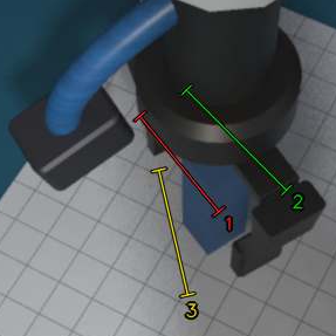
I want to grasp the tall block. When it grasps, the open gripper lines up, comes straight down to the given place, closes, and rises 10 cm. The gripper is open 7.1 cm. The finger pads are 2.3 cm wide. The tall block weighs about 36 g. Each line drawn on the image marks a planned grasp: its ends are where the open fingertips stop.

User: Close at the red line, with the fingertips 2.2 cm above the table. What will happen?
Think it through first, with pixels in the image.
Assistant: Open fingertips: (139, 116) and (218, 211)
Way in: a finger hits the tall block at (201, 178).
Answer: A finger hits the tall block on the way in.
